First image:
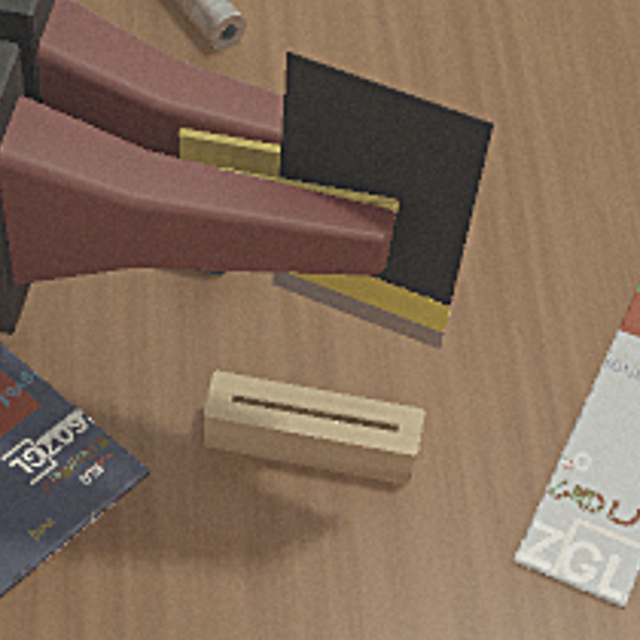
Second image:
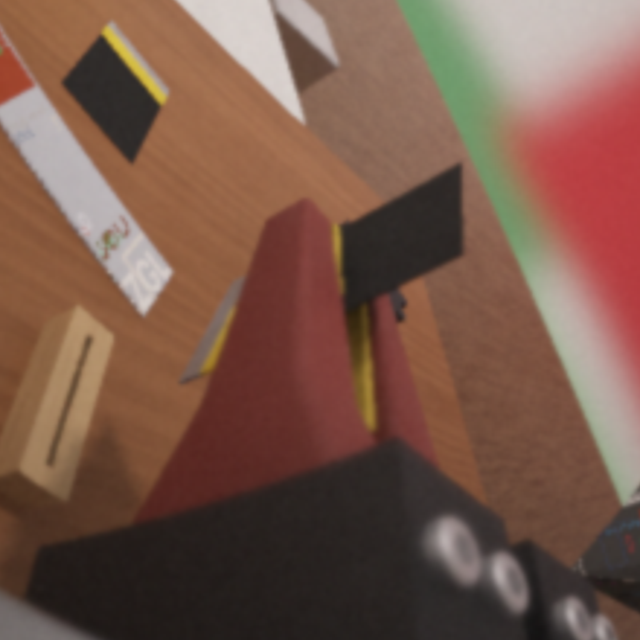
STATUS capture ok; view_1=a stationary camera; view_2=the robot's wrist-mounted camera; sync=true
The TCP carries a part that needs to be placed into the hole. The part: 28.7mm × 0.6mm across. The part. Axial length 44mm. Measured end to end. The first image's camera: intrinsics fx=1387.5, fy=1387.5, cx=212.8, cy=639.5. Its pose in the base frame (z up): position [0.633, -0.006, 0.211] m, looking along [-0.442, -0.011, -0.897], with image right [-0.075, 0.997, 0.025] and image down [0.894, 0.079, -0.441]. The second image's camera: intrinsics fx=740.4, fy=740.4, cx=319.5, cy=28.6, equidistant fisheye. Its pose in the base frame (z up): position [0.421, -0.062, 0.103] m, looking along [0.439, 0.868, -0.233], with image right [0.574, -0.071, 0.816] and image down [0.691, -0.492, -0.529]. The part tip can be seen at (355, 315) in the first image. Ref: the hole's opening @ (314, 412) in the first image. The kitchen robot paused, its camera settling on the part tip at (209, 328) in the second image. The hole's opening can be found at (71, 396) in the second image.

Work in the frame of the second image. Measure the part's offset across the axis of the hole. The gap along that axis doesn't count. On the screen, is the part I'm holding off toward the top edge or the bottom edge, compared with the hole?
top
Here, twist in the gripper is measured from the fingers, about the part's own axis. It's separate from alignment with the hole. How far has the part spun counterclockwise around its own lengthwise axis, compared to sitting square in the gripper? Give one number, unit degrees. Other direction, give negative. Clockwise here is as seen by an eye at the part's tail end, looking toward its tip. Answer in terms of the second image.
-15
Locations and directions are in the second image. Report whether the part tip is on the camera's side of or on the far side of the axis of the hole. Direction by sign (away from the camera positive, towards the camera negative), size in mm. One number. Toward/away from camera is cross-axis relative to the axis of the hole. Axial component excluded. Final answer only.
4.3
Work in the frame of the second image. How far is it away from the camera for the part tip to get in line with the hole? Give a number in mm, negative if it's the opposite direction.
-4.3
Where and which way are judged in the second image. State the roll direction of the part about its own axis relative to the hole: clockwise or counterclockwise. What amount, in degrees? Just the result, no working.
Clockwise, 15°
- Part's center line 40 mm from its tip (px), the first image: (384, 114)
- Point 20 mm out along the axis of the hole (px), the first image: (325, 340)
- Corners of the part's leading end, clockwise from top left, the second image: (232, 283), (233, 285), (182, 382), (179, 379)
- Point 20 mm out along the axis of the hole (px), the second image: (154, 361)
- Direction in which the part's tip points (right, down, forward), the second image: [-0.82, 0.52, 0.25]
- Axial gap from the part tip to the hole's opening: 29.4 mm
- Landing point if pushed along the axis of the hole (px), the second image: (83, 384)
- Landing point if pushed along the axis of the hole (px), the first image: (335, 424)
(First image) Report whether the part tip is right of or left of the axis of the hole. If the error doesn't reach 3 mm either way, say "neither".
Right
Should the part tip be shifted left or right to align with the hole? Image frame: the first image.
Left
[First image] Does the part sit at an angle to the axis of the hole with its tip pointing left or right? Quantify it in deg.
Right, 1°
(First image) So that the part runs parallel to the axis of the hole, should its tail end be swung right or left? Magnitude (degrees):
Right, 1°
